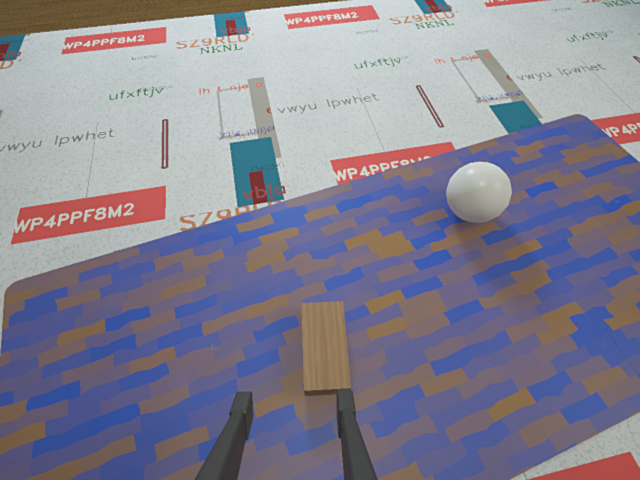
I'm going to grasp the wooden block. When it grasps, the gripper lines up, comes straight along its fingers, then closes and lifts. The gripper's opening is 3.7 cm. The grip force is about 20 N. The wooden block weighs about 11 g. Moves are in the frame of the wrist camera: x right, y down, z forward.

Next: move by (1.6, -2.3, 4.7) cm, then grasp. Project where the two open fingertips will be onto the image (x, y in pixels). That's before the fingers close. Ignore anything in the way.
(294, 327) and (360, 326)

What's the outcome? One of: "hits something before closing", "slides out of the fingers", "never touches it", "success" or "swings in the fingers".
never touches it

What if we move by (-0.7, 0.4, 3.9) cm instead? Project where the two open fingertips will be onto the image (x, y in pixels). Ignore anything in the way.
(252, 380) and (319, 379)

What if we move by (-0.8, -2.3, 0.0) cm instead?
(234, 352) and (317, 350)

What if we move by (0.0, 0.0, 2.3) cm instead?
(261, 384) and (334, 383)
